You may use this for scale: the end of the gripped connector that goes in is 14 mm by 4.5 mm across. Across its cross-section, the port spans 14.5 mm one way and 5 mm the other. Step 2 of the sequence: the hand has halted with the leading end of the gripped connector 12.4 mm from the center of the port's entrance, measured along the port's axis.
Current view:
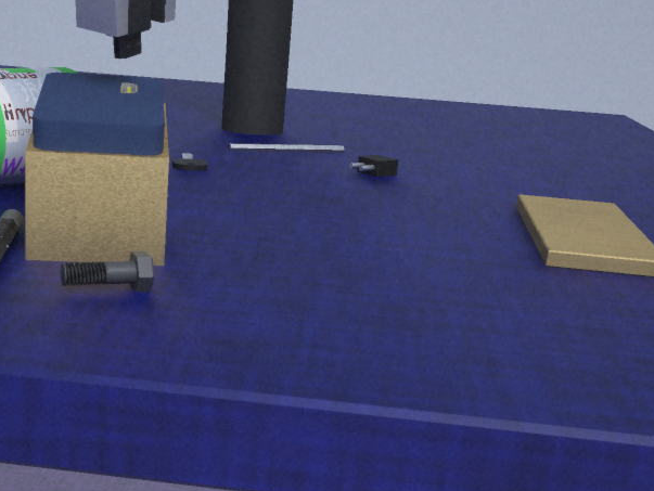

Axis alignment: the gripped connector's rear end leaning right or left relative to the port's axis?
Left
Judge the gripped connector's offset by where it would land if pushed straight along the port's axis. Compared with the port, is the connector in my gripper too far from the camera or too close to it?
It's too far from the camera.
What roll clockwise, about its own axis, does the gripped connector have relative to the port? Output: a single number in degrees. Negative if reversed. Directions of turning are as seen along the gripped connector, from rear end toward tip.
36.7
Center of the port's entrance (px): (129, 88)
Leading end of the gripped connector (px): (129, 55)
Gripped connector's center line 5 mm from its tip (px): (129, 42)
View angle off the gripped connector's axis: 77.6 degrees
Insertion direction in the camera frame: [-0.07, 0.88, 0.48]
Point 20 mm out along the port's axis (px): (130, 37)
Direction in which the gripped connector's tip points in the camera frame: [0.02, 0.88, 0.48]
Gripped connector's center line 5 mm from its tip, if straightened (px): (130, 42)
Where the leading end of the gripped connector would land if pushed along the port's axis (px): (128, 86)
